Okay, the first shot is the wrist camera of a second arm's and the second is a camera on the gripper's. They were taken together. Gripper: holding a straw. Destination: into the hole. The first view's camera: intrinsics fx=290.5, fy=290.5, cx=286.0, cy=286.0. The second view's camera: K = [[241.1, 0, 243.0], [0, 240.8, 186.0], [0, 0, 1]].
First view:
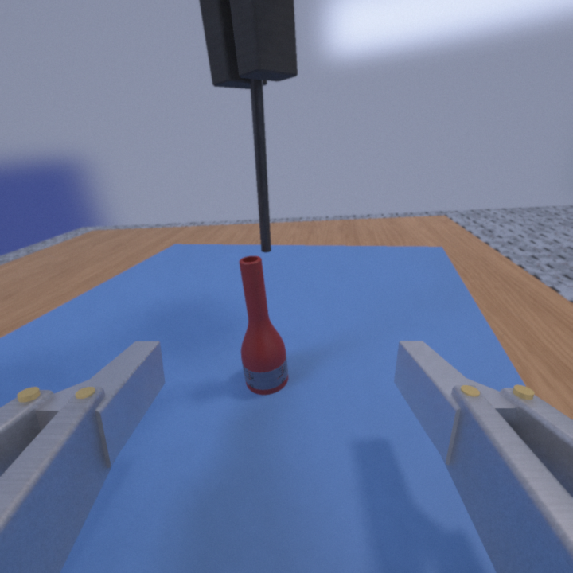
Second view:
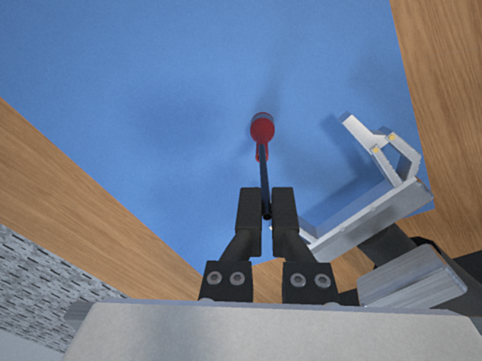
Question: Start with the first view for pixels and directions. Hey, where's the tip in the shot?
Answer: [266, 250]
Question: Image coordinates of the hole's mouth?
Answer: [250, 259]
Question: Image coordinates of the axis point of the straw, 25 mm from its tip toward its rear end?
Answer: [263, 198]
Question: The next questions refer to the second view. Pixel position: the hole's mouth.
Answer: [261, 157]
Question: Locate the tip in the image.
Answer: [261, 146]
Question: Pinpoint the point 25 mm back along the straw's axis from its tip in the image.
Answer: [262, 162]
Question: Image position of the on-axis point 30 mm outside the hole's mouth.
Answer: [261, 178]
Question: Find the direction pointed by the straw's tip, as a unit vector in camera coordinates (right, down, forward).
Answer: [0.03, -0.56, 0.83]
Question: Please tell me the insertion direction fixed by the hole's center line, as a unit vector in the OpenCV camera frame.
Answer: [0.07, -0.59, 0.81]
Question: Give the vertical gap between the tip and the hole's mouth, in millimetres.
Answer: 1 mm
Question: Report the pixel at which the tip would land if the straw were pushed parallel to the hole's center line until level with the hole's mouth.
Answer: [261, 146]
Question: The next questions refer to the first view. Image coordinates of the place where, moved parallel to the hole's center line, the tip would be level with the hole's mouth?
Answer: [266, 252]
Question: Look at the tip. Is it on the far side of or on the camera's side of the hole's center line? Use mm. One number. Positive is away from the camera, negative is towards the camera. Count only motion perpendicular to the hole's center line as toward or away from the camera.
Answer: +7
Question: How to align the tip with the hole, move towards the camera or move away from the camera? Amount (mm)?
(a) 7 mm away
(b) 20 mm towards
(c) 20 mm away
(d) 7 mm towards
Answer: d
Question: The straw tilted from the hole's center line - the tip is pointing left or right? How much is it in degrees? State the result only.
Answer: Left, 3°
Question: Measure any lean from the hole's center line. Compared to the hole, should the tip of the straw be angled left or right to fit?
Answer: Right.
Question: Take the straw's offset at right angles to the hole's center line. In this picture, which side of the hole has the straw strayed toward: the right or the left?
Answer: It has strayed toward the right.
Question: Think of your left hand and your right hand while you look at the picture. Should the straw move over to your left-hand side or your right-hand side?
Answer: It should move over to the left-hand side.
